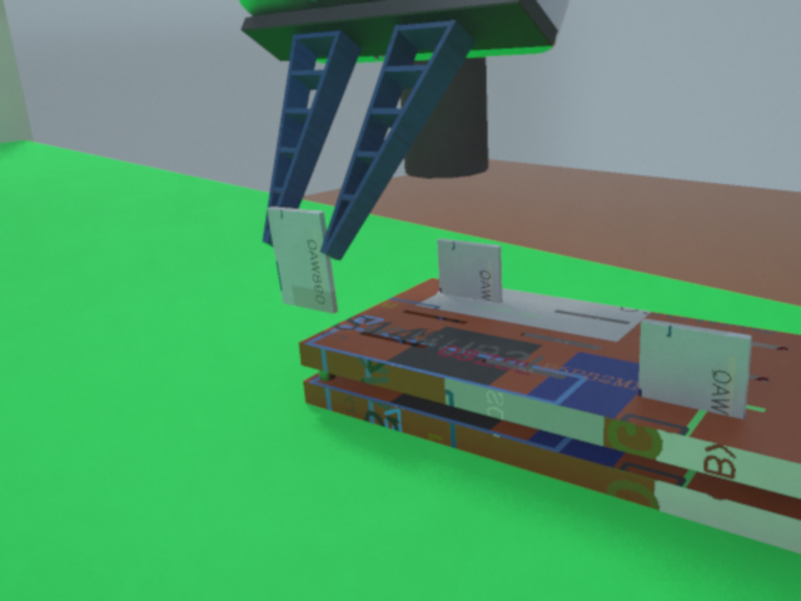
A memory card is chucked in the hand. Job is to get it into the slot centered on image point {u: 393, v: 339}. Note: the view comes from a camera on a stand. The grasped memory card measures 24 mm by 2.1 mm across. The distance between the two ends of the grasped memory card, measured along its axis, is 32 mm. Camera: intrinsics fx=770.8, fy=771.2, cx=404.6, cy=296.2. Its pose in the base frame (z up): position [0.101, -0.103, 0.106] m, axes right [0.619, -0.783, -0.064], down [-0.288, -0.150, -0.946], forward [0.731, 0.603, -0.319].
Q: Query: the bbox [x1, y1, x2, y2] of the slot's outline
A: [358, 331, 429, 348]

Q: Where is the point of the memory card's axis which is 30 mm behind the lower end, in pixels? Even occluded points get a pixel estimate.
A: (295, 216)

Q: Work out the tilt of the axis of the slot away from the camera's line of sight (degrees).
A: 68.3°

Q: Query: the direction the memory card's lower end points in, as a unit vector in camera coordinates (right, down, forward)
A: [0.11, 0.94, 0.32]

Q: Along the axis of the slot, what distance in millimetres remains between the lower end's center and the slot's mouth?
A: 5.9 mm

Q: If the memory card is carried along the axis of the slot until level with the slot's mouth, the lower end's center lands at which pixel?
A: (311, 325)

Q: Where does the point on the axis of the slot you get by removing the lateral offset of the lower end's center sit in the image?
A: (391, 321)

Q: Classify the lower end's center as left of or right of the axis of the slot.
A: Left

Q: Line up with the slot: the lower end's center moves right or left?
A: Right

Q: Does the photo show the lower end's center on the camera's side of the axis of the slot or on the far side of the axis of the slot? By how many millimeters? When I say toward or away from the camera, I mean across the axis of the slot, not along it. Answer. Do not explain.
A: Far side, 19.6 mm

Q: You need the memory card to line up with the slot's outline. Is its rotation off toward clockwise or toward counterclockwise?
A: It's off toward clockwise.

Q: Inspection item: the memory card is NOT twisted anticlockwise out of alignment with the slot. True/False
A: True

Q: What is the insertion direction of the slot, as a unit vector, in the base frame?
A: [0.00, 0.00, -1.00]

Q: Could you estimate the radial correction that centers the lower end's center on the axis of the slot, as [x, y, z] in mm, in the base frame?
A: [3.0, -31.3, 0.0]

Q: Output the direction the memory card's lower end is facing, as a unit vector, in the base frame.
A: [0.03, -0.03, -1.00]

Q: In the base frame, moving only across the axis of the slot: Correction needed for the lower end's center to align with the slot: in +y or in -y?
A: -y

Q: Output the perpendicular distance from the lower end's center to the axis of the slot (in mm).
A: 31.4 mm
